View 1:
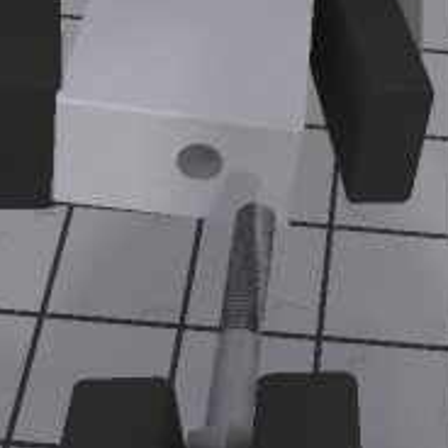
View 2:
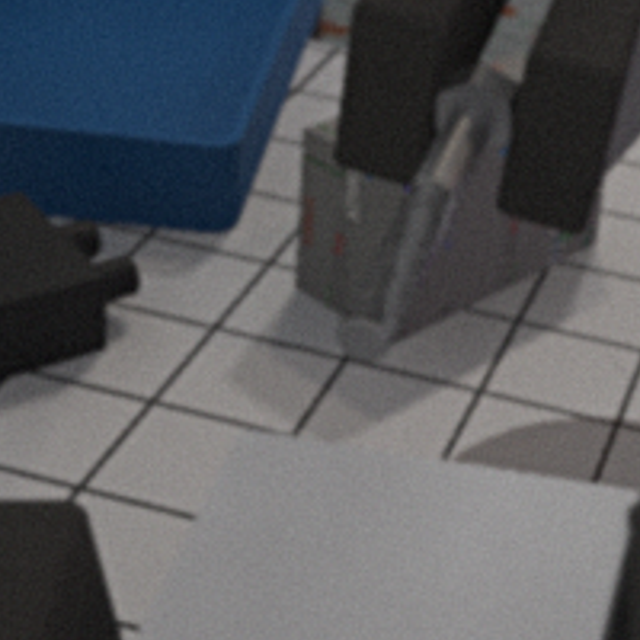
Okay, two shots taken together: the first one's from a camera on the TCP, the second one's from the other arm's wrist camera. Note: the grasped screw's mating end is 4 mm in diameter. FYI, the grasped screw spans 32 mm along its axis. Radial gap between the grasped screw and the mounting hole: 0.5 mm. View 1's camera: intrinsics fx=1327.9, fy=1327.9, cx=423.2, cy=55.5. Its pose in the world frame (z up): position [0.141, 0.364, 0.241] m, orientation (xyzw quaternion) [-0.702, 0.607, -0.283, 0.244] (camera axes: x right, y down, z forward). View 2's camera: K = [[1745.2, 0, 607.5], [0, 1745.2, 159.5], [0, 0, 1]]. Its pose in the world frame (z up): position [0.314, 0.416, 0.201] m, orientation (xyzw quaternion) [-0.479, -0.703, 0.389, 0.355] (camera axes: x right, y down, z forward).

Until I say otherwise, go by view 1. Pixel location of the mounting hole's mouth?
[199, 162]
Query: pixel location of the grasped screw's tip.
[255, 215]
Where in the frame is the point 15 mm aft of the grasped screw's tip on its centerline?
[240, 330]
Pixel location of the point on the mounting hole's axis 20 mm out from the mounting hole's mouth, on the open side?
[176, 295]
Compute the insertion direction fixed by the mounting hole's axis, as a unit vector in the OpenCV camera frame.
[-0.03, -0.56, 0.83]
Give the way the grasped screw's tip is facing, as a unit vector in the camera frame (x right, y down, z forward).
[-0.01, -0.59, 0.81]
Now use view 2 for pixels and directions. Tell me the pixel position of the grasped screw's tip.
[361, 342]
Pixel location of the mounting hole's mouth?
[406, 512]
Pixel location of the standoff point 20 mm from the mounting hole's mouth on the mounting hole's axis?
[486, 305]
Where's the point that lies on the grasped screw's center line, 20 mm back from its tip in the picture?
[445, 174]
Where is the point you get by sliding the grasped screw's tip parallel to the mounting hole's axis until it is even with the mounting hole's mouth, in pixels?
[306, 462]
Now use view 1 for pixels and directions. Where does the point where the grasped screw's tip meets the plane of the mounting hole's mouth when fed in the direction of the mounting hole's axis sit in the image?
[263, 146]
